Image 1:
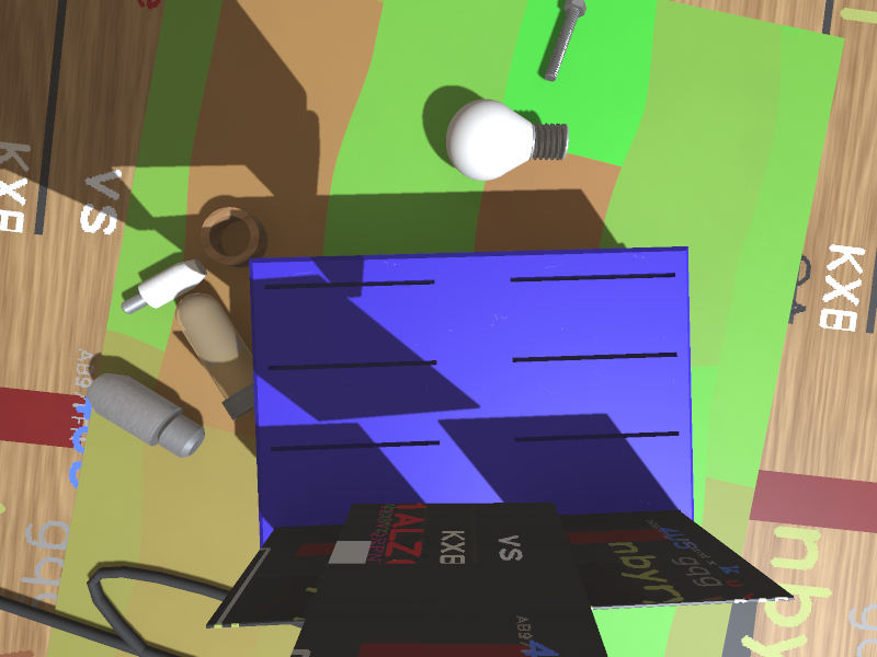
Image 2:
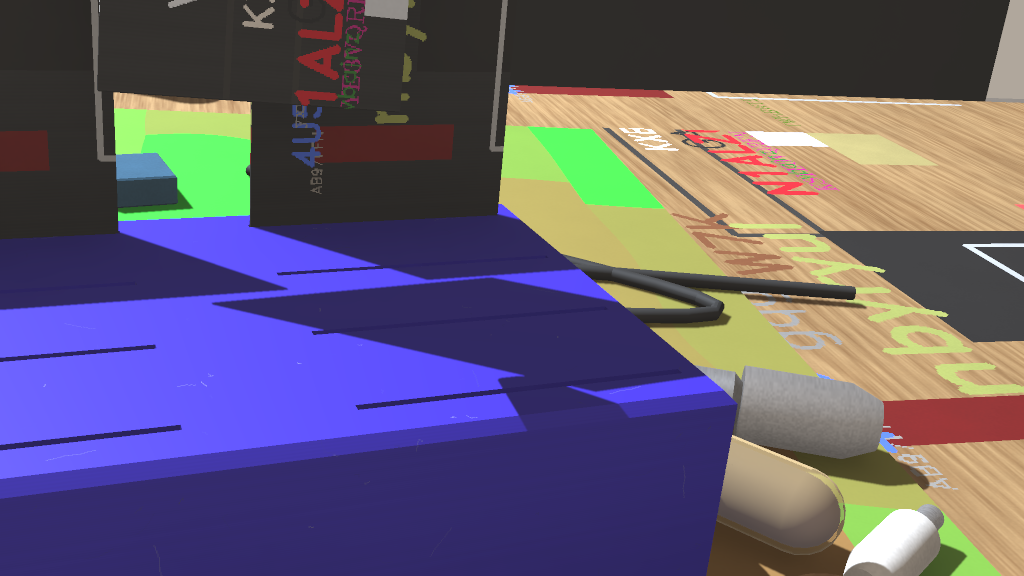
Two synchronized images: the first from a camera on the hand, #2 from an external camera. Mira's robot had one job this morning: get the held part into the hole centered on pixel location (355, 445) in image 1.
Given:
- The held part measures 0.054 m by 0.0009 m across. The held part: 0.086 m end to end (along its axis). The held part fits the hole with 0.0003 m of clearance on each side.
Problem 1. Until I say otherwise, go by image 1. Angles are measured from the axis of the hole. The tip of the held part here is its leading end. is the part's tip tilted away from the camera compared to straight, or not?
no
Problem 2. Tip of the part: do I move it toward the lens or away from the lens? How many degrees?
Away from the lens, 10°
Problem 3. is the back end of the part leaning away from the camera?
yes
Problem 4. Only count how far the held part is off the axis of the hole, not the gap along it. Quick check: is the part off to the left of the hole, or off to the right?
It's off to the right.
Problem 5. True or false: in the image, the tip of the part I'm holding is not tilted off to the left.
True
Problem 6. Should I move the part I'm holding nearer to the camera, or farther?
I should move it nearer.
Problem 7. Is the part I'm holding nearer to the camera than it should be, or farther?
It's farther than it should be.
